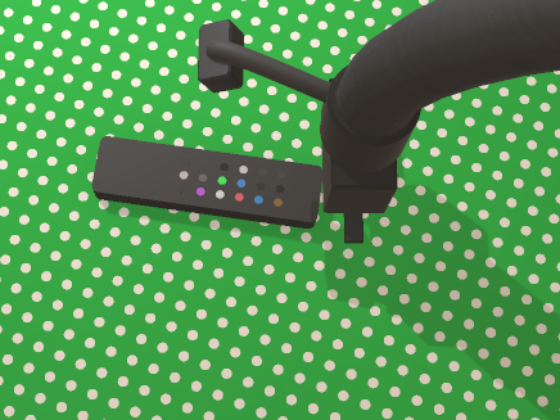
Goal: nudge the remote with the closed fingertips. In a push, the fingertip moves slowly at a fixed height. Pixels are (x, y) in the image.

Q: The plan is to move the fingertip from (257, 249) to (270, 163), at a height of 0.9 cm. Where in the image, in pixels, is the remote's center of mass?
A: (207, 182)

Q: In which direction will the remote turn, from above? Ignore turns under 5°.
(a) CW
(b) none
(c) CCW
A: c
